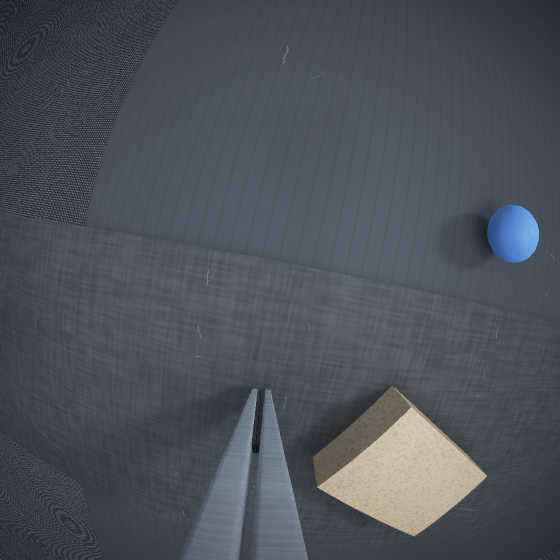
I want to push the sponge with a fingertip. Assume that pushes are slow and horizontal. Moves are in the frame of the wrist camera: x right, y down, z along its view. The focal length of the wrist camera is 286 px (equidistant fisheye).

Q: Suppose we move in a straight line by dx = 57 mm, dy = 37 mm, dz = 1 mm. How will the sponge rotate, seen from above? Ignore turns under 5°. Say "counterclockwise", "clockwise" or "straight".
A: straight

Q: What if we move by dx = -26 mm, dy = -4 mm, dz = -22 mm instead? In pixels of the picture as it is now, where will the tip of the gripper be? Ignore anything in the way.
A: (202, 399)

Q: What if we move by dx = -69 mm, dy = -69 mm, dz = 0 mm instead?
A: (135, 263)
